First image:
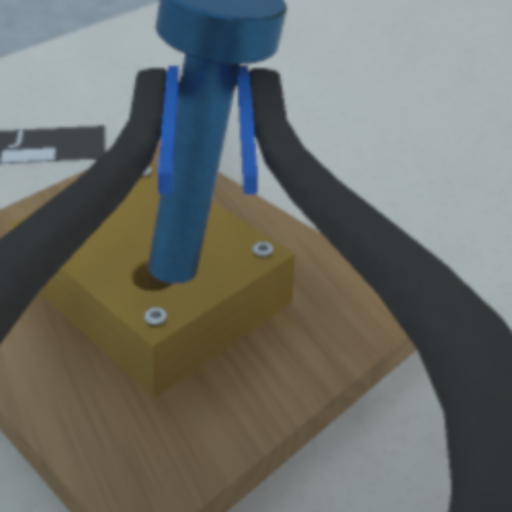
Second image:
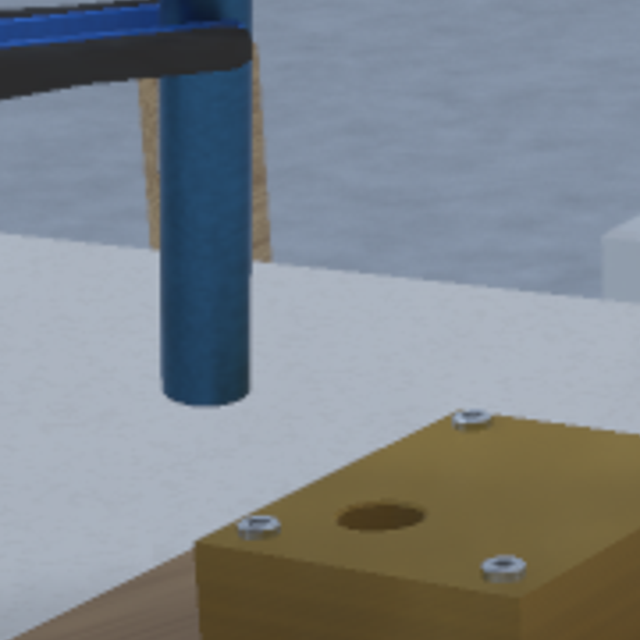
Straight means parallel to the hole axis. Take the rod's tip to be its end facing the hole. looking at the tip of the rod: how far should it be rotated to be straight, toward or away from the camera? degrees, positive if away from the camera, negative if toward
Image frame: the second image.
-9°
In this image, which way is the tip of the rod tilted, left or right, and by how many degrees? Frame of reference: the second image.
Left, 4 degrees
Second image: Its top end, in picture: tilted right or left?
right
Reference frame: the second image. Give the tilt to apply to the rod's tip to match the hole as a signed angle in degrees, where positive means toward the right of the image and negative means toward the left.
+4°
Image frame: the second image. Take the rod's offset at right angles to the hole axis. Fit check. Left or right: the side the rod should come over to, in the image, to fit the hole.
Right
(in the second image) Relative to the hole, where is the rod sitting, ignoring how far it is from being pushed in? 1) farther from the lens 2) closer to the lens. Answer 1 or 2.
2
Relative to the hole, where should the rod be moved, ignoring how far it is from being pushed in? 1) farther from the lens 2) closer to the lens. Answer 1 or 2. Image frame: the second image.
1
